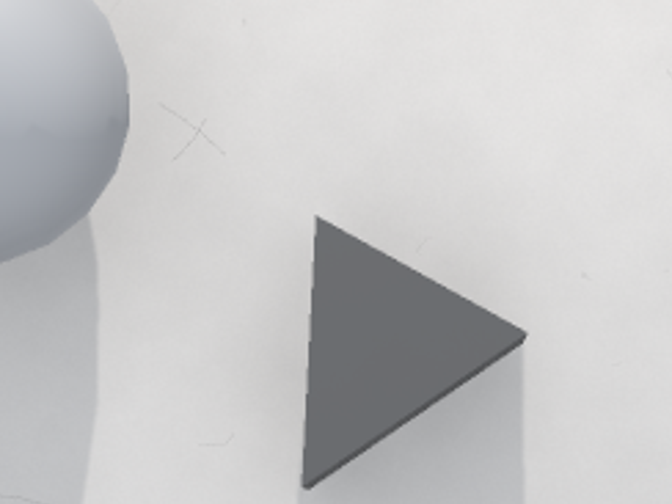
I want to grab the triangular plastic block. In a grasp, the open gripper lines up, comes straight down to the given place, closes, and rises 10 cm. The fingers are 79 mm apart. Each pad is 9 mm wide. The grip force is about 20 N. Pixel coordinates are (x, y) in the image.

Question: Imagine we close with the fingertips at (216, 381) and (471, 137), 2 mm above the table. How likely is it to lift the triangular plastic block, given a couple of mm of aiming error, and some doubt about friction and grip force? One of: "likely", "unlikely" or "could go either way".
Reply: could go either way
